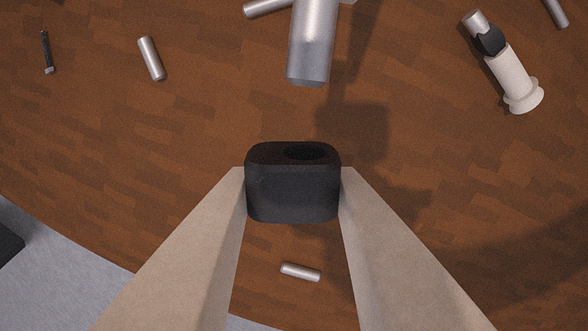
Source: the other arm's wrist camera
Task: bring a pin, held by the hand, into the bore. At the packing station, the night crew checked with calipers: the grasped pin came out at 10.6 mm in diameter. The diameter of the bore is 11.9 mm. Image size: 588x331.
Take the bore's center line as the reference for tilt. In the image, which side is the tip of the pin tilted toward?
Left

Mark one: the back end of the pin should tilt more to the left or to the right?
left

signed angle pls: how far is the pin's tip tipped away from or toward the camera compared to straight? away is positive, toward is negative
-6°

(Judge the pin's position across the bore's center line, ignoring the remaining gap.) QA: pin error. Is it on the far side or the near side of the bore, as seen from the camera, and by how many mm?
Near side, 4.7 mm

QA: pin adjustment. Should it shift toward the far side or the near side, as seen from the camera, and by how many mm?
Far side, 4.7 mm
